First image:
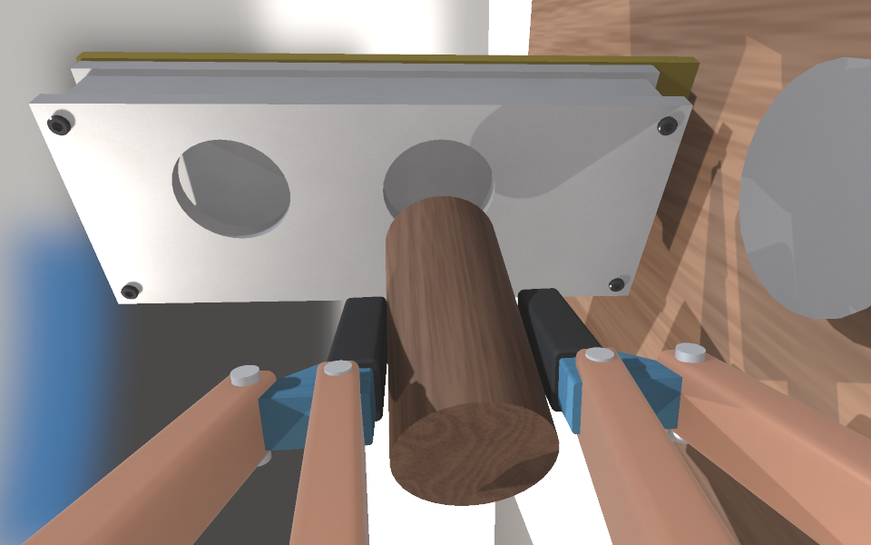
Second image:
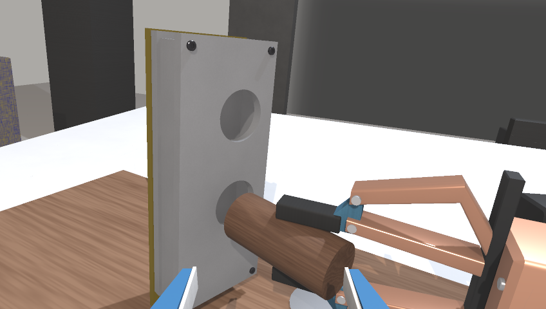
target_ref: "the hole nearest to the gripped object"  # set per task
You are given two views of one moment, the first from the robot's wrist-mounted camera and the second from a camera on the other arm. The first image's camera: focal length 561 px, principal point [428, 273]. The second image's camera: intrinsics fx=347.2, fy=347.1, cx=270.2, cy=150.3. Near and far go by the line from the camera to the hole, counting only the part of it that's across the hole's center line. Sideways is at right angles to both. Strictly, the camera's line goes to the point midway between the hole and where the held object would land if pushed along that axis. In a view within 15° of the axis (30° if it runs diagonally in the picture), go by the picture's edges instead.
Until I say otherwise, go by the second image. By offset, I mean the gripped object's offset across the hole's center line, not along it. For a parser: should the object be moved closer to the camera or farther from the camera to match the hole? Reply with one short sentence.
It should be moved farther from the camera.
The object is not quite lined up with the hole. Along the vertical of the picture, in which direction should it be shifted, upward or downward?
Upward
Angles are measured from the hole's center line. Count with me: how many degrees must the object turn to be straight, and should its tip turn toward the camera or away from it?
3 degrees, away from the camera.
